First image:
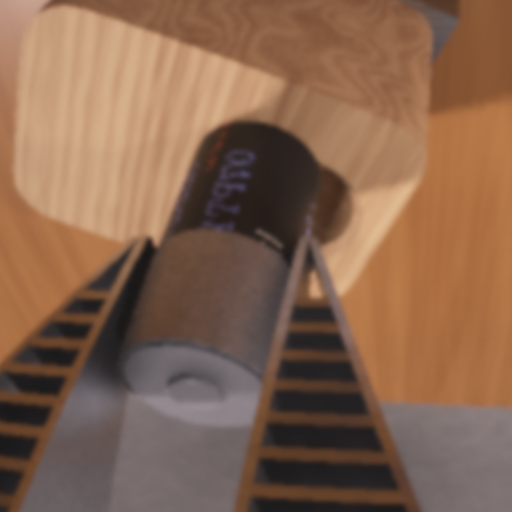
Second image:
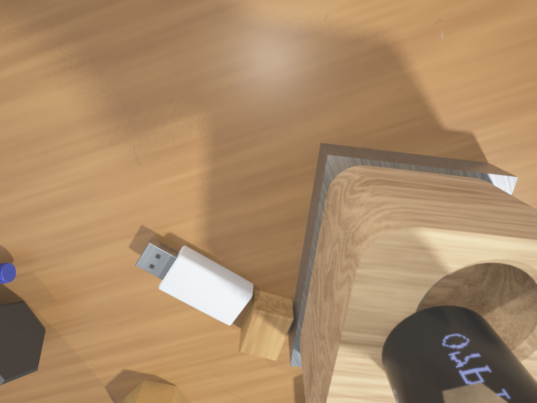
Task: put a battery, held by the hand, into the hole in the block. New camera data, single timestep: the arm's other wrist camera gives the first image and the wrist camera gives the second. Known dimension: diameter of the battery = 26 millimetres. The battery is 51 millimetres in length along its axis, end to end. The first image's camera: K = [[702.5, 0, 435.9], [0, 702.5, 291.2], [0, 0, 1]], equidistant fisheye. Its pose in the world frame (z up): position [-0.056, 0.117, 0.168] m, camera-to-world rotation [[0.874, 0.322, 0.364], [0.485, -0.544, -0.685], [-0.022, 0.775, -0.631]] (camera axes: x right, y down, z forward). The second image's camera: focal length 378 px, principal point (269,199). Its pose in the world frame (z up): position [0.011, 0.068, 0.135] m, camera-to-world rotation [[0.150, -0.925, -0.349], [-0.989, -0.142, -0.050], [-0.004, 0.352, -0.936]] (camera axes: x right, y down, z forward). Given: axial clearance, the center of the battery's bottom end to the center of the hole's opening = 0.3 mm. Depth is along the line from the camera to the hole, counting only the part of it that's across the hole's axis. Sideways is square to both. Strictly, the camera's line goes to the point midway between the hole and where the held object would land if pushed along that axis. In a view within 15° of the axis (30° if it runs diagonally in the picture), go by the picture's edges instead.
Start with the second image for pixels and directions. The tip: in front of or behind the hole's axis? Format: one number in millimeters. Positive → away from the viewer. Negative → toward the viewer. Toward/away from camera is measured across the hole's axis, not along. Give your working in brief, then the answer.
The second image: tip at (436,350), hole at (484,321)
The first image: tip at (257,170), hole at (286,211)
Let g be the gap along the axis, d the offset away from the second image's camera, and s the offset to the right in the second image
s ≈ -12.4 mm
In the second image it looks 0.1 mm out along the axis: 0.72 g + 0.69 d + 0.06 s = 0.1
In the first image it looks -7.7 mm across the axis (right is positive): -0.83 d + 0.56 s = -7.7
Solving: g = 0.3 mm, d = 0.9 mm
=> 0.9

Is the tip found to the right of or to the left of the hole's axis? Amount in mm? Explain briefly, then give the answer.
Tip at (436,350), hole at (484,321)
Gap along the axis ≈ 0.3 mm
Pushed straight in, it lands at (436,349)
Its miss has a component of 55.6 px to the left
Scale that way ≈ 4.48 px/mm
Offset = 55.6 / 4.48 = 12.4 mm
=> 12.4 mm left
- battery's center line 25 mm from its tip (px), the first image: (228,266)
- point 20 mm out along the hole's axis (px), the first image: (270,285)
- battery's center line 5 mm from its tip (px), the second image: (446,367)
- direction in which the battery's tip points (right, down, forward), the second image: [-0.01, -0.36, 0.93]
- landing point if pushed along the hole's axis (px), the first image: (257,169)
